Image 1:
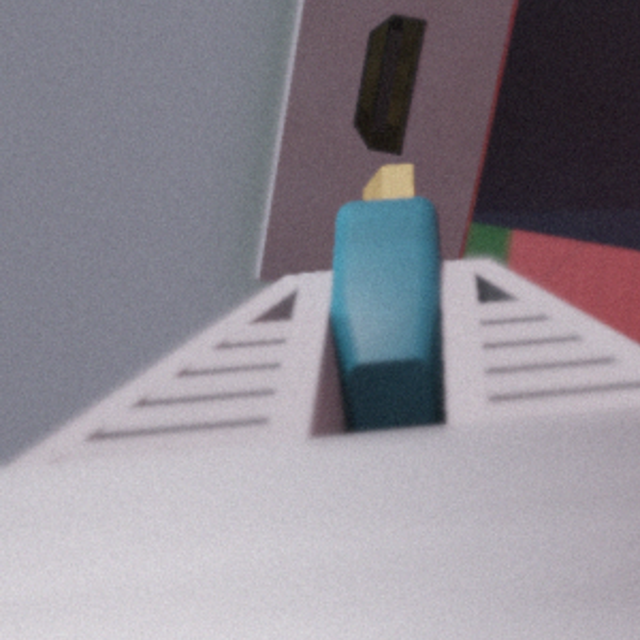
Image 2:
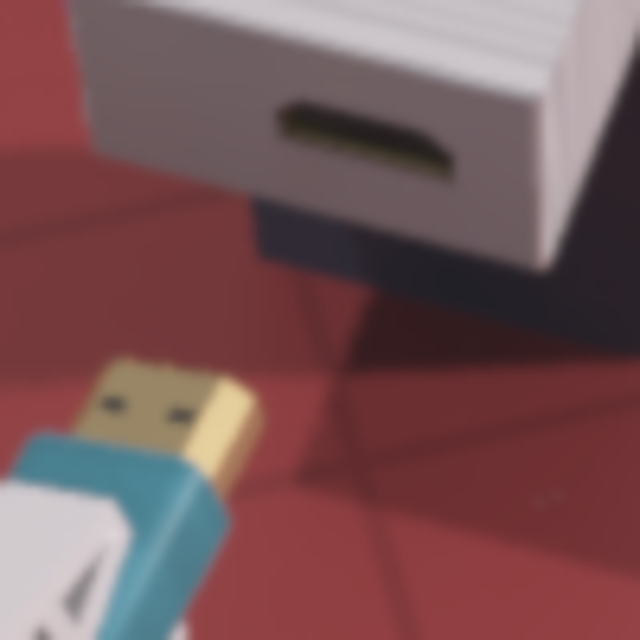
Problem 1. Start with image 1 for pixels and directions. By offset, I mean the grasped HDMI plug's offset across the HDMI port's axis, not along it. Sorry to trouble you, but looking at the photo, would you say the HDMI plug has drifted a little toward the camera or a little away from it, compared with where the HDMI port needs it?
away
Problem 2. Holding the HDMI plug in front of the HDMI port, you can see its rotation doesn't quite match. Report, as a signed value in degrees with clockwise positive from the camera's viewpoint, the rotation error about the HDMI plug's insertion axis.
-16 degrees
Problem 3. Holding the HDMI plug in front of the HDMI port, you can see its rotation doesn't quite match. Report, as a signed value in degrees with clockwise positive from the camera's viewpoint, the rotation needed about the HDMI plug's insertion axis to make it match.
+16 degrees
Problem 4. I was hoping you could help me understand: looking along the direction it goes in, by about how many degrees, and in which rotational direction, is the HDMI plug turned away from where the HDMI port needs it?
16° counterclockwise
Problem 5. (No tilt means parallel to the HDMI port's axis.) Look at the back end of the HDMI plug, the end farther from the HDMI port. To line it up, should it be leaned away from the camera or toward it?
Toward it
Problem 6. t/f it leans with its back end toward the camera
false
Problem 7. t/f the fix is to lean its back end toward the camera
true
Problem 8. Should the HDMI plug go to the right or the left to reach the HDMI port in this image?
The left
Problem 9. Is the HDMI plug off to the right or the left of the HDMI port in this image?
The right
